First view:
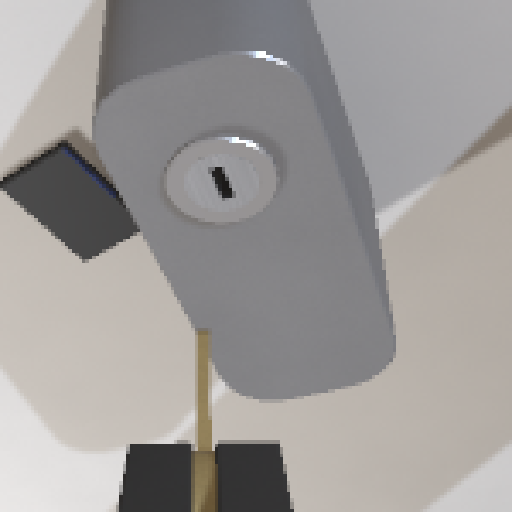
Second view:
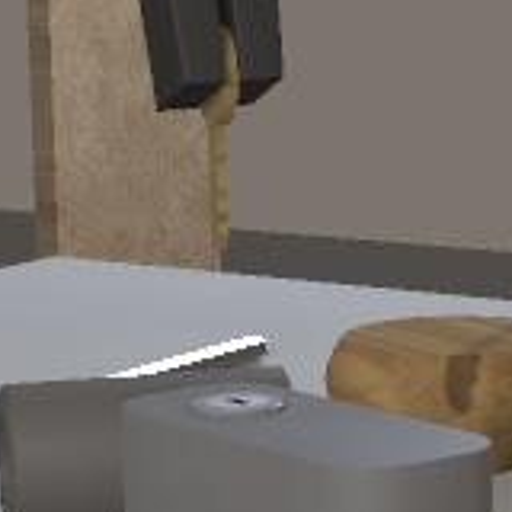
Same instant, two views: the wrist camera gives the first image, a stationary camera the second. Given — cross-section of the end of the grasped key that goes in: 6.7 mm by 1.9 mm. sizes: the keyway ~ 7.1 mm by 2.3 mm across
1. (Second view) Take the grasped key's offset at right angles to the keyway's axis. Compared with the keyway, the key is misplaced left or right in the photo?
Left

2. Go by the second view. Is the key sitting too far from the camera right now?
No

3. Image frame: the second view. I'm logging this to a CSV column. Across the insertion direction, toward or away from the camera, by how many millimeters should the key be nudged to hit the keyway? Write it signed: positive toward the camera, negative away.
-3
